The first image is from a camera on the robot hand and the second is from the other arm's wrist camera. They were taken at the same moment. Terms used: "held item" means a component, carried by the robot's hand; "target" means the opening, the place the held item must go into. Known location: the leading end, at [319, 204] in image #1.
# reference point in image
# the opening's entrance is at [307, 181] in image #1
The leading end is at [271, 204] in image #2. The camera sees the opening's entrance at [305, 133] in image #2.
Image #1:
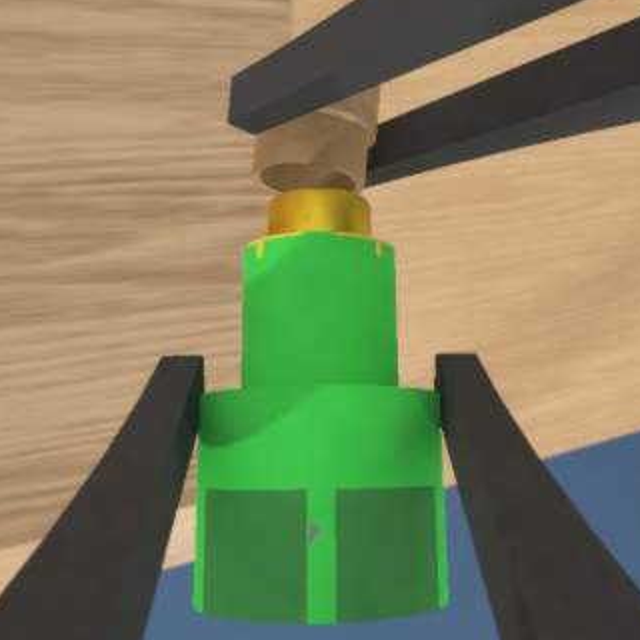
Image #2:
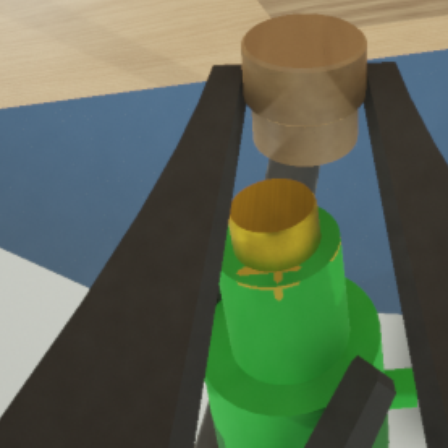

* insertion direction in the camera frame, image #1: [0.10, -0.96, 0.25]
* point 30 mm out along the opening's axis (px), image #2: [306, 235]
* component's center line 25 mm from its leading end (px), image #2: [284, 295]
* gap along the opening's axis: 9.5 mm
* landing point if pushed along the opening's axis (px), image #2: [270, 168]
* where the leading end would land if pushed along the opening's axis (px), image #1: [324, 157]
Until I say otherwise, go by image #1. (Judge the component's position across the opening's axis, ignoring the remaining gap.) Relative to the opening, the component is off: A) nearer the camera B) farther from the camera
A
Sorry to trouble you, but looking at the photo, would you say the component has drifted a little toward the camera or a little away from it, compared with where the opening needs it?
toward
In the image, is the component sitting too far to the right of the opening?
Yes
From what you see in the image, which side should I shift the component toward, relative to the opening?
The left
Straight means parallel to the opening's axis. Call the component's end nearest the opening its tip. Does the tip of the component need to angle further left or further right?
Further right
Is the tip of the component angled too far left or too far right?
Too far left
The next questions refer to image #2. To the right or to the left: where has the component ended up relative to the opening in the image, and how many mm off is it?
To the left, 7.8 mm
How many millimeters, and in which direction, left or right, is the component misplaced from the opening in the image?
7.8 mm, left
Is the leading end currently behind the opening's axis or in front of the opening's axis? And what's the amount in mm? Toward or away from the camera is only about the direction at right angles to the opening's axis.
12.1 mm in front
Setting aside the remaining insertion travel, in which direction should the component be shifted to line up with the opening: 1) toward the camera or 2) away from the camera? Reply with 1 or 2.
2
